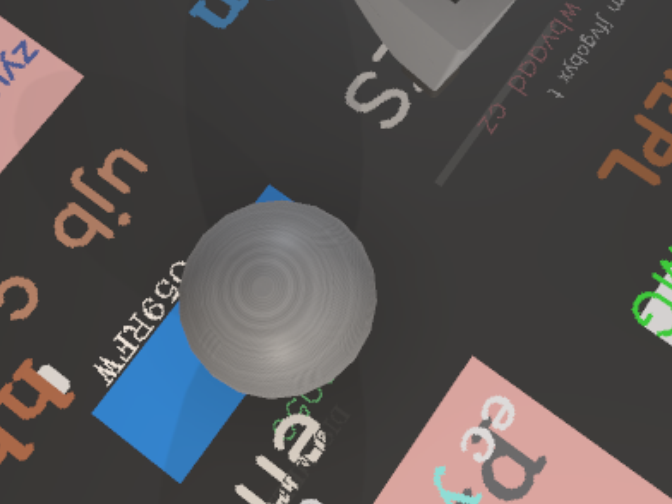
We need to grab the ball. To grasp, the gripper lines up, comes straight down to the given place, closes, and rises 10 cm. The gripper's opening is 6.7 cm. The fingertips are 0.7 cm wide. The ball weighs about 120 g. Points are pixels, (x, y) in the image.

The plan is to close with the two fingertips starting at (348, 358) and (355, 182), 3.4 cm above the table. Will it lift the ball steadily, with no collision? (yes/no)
no
